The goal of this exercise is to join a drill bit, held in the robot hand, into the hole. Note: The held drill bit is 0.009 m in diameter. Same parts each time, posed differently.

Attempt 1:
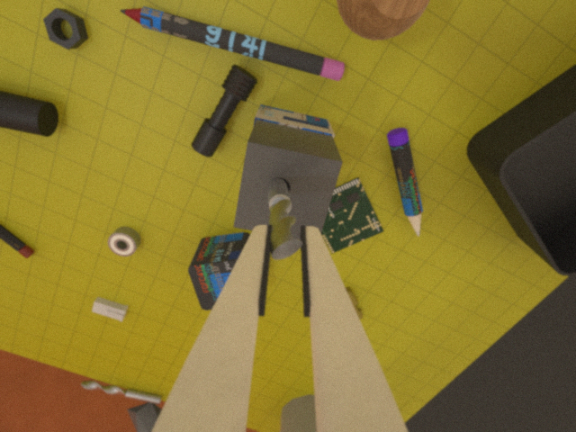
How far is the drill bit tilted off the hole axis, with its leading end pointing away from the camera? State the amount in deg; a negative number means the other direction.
+12
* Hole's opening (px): (279, 188)
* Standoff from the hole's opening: 1 mm

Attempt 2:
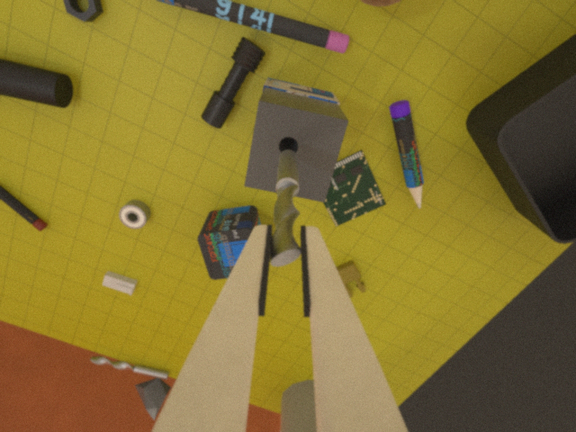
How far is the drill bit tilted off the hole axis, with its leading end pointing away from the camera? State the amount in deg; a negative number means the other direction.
0
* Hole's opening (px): (288, 147)
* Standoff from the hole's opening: 18 mm

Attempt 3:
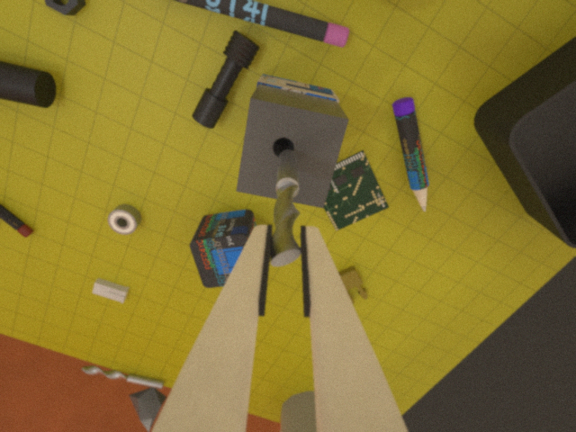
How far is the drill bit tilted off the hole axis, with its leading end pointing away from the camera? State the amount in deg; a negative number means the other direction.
0
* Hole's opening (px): (283, 148)
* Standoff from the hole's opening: 3 mm

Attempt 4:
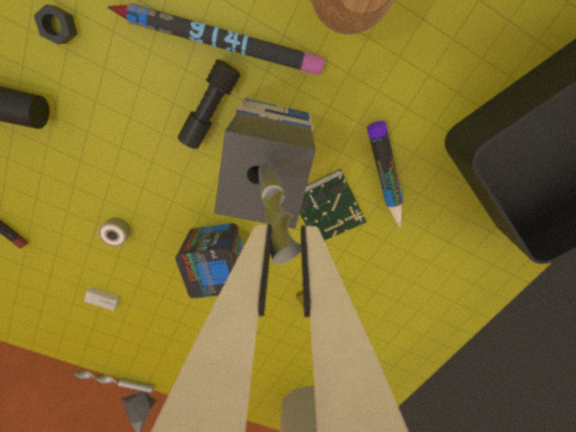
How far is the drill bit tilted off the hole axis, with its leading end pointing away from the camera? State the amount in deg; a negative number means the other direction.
+7
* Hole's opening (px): (256, 175)
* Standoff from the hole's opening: 12 mm

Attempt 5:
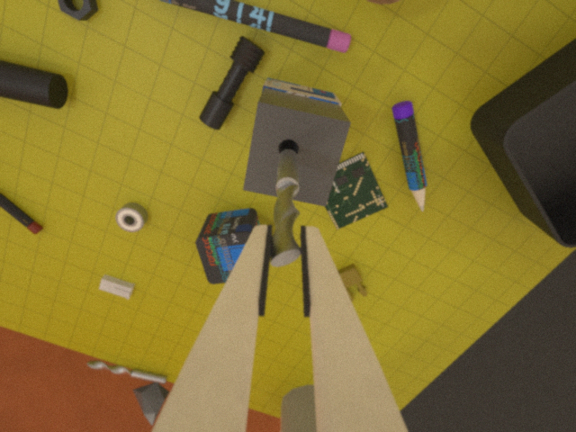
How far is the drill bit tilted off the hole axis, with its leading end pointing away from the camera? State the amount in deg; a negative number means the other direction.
0
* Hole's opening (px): (288, 149)
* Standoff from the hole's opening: 12 mm

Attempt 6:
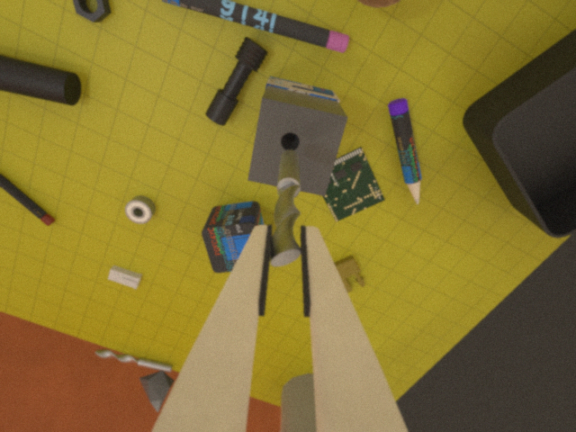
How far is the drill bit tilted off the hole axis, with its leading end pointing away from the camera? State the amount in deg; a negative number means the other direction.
0
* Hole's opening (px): (290, 142)
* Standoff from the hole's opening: 27 mm

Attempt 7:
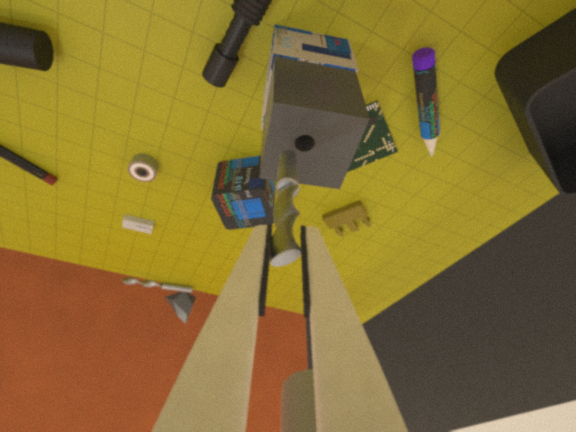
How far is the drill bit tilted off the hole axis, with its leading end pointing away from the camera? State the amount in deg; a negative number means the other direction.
+21
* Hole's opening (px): (304, 144)
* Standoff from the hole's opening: 12 mm

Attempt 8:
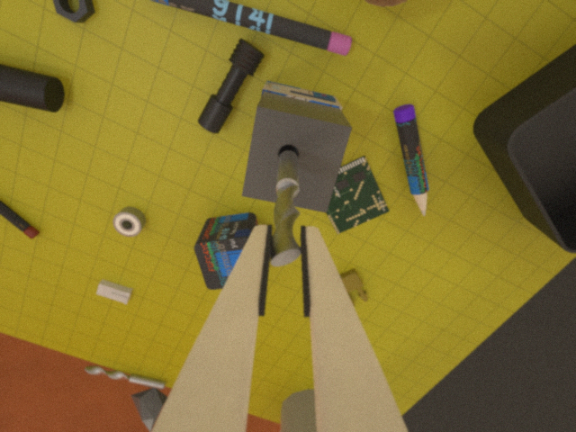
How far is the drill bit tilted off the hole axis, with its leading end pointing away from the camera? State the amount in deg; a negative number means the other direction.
0
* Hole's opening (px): (288, 155)
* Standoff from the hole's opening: 7 mm
